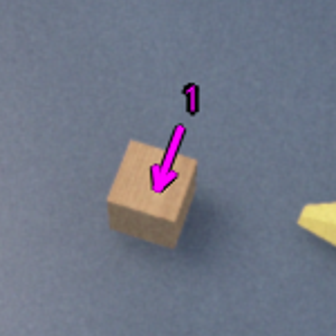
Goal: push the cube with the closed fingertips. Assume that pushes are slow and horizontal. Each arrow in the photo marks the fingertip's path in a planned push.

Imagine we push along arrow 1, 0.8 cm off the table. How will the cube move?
It slides along with almost no turn.
